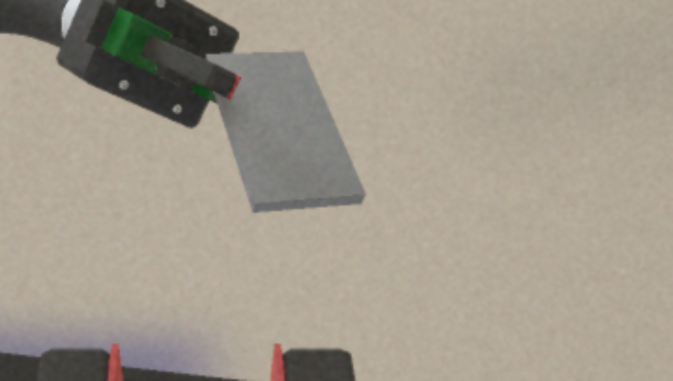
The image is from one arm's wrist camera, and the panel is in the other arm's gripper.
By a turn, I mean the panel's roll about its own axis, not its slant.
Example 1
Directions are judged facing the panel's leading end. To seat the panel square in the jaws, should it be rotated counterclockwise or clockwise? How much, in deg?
Clockwise, 30 degrees
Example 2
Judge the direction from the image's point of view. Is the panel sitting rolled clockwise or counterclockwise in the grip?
Counterclockwise
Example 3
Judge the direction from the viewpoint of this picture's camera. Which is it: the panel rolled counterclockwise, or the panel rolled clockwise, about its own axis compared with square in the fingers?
Counterclockwise
